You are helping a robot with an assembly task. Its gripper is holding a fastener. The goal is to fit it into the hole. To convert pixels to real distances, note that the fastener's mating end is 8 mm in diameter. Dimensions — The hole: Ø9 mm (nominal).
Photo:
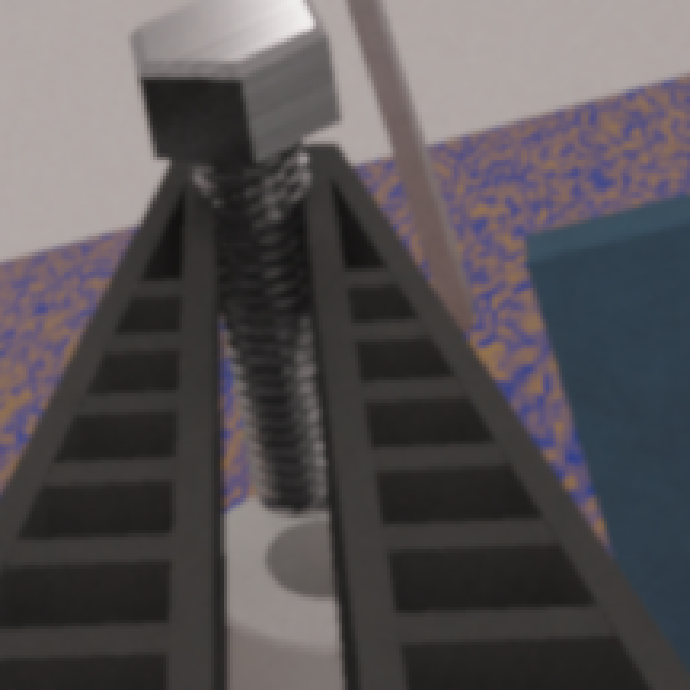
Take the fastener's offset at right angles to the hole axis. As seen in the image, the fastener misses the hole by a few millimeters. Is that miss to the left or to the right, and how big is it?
To the left, 1.1 mm

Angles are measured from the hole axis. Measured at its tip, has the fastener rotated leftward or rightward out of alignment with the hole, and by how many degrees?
Rightward, 5.9°

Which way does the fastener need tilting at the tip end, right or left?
Left

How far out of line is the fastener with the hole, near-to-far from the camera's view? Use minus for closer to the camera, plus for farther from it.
+1.2 mm

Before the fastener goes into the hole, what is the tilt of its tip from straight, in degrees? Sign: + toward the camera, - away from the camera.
+2.3°

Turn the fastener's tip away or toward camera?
away
